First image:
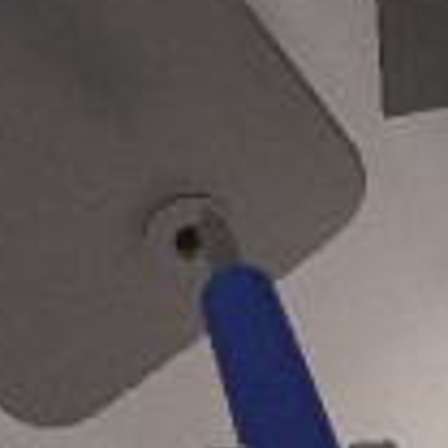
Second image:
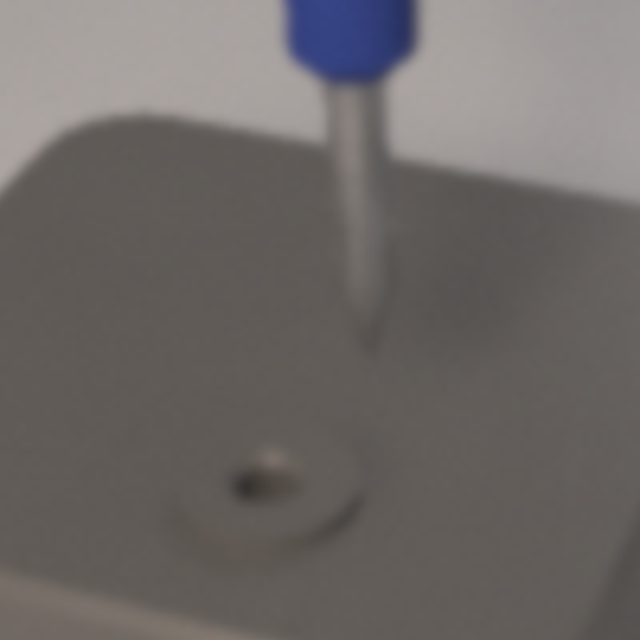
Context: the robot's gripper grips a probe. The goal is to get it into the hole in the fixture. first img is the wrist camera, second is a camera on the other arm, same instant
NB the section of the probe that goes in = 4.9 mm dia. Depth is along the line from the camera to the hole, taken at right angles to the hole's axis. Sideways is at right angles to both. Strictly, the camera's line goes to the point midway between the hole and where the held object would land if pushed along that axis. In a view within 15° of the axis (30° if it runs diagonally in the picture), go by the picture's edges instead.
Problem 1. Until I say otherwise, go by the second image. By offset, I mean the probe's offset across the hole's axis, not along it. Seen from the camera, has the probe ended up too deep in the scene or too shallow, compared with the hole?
Too deep

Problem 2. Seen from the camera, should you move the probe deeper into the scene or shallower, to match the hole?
Shallower

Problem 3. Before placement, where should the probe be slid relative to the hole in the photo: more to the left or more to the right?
It should be slid more to the left.

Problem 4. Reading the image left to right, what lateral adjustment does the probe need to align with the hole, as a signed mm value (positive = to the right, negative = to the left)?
-9.2 mm

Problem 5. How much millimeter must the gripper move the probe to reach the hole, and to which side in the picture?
9.2 mm to the left

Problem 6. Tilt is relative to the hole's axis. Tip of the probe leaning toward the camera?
Yes

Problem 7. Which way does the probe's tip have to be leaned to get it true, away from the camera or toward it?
Away

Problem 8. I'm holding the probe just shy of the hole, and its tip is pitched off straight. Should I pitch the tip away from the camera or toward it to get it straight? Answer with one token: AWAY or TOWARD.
AWAY
